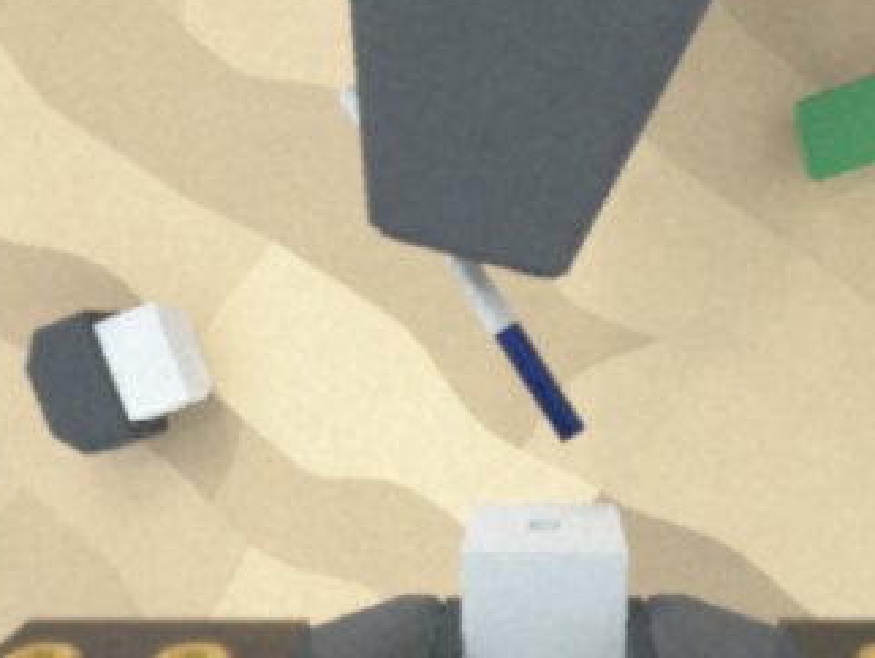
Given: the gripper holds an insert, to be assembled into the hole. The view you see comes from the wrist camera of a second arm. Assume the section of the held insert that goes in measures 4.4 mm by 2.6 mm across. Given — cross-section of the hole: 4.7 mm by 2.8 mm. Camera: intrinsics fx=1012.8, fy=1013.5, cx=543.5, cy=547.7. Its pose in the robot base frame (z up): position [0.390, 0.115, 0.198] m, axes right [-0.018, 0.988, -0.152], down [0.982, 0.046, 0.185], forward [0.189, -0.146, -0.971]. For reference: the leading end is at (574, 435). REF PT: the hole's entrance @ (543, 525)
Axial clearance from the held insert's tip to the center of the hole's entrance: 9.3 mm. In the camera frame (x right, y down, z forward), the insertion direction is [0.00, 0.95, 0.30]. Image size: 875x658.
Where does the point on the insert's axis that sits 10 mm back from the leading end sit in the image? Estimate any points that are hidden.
(518, 348)
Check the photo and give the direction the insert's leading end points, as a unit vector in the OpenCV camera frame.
[0.54, 0.83, 0.11]
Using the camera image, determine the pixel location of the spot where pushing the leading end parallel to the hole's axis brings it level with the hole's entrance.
(573, 528)
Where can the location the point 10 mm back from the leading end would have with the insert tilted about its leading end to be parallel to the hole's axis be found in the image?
(575, 331)
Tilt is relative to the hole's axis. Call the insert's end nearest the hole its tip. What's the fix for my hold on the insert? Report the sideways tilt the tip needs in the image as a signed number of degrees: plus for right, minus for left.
-33°
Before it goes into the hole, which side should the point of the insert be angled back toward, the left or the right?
It should be angled back toward the left.
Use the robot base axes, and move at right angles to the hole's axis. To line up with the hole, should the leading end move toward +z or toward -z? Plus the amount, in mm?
-z, 1 mm
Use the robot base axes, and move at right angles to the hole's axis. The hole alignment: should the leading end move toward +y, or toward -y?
-y
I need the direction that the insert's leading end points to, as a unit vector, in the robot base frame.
[0.83, 0.56, -0.04]
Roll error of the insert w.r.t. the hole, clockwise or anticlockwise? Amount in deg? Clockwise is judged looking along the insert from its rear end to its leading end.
Can't tell exactly from this view: probably between 27° clockwise and 1° anticlockwise. I'd look again from closer, or from another side.
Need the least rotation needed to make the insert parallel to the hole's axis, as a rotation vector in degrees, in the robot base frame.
[-4, 4, -34]
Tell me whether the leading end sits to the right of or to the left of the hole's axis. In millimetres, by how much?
right, 3 mm
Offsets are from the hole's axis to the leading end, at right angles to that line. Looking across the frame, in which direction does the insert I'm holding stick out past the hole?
To the right.
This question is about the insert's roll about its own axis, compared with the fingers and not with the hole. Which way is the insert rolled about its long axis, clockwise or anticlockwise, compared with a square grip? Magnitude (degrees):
Unclear from this view: somewhere between 12° clockwise and 17° anticlockwise. I'd look again from closer, or from another side.
